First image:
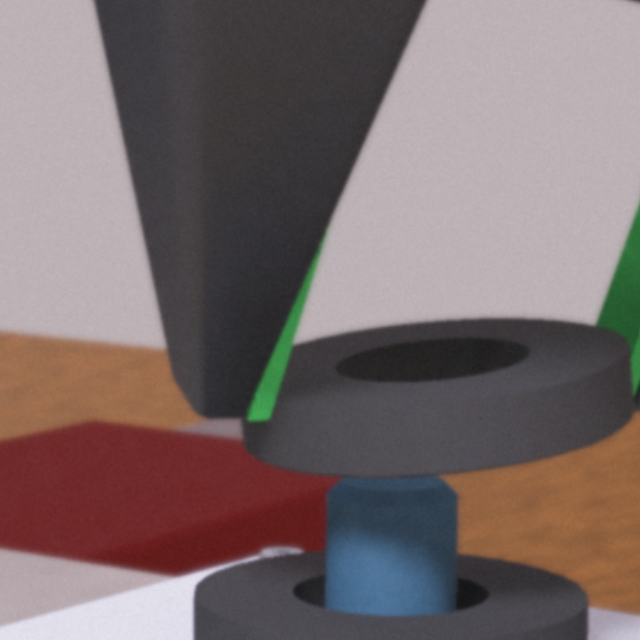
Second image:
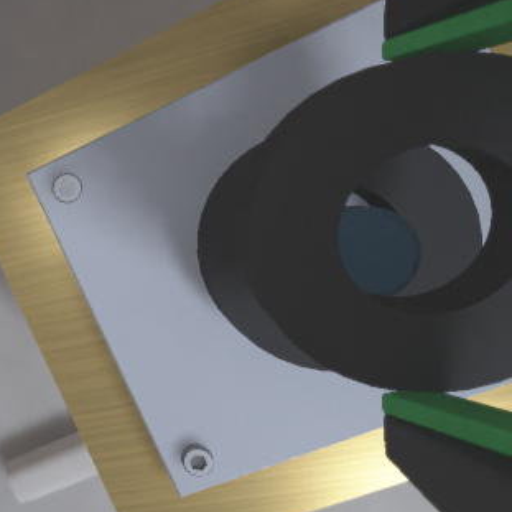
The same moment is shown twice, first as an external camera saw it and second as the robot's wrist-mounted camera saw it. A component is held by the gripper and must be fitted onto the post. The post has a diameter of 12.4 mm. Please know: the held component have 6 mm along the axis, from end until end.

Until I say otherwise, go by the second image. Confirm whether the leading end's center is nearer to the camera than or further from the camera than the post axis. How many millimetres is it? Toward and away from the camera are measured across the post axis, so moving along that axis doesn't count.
0.0 mm
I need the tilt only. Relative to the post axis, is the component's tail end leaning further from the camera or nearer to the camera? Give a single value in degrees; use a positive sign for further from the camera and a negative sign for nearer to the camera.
+1
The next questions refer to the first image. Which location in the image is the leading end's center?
x=438, y=426
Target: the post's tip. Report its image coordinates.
x=392, y=480
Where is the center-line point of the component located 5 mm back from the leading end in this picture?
x=434, y=374
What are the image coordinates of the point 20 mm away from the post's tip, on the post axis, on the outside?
x=396, y=269
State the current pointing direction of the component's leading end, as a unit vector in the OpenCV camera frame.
[0.09, 0.99, 0.09]
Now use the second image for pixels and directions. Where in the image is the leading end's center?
x=400, y=221
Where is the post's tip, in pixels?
x=372, y=255
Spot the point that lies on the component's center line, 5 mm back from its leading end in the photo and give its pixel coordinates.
x=425, y=229
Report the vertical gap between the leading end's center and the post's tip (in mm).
5.0 mm
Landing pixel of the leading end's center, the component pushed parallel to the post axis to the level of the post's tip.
x=379, y=219
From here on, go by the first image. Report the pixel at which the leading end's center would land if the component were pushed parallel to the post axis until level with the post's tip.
x=437, y=478
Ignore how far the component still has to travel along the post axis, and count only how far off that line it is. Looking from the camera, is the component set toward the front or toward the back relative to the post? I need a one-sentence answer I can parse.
It is set toward the back.
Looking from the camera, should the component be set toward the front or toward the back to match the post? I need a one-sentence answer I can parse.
It should be set toward the front.
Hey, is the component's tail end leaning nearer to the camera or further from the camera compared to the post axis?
nearer
